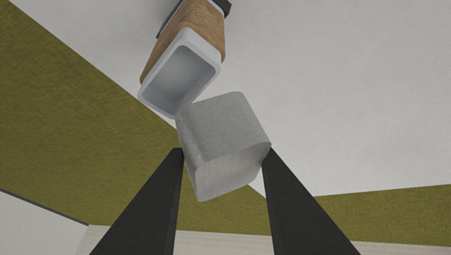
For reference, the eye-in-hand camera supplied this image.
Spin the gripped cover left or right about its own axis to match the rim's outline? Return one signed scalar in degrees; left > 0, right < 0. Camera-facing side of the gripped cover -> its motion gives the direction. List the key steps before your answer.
Across its leading end, its midline runs from [178, 139] to [239, 119]
Matched to the rim, that would run from [184, 125] to [230, 132]
So it's rolled about 41° left
=> -41
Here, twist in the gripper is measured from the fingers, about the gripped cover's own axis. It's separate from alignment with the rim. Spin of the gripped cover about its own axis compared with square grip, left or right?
right
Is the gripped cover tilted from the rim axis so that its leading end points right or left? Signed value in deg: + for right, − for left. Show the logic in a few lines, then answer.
Leading end at [209, 129]
20 mm back along its center line: [228, 171]
If it were straight, that would be at [208, 165]
The difference has a component of 22.4 px right
At about 2.68 px/mm, that's 22.4 / 2.68 = 8.4 mm
Its back end leans asin(8.4 / 20) = 25° that way, so its leading end points left
=> -25
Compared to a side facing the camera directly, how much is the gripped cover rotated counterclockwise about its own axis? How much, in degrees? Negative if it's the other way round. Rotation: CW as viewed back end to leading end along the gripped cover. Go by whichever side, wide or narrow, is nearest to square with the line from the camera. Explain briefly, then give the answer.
Across its leading end, its midline runs from [178, 139] to [239, 119]
Square to the camera, that would run from [179, 142] to [239, 116]
So it's rolled about 13° clockwise
=> -13
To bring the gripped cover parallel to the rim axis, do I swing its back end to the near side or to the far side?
near side
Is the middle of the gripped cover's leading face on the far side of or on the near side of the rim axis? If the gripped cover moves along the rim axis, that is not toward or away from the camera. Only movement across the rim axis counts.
far side
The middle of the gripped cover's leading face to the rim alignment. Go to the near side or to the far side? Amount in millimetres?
9.6 mm to the near side
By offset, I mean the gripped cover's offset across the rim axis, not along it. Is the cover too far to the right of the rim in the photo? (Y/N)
Y
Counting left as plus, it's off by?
-15.9 mm
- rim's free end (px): [177, 83]
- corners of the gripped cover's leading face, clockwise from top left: [172, 108], [246, 87], [234, 142], [182, 160]
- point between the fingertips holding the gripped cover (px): [222, 151]
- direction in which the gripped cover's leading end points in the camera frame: [-0.38, -0.80, 0.46]
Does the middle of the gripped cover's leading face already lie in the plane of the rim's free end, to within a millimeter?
no
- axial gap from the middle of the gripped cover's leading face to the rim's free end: 15.8 mm
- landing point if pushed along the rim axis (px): [210, 106]
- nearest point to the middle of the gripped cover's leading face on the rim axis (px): [172, 105]
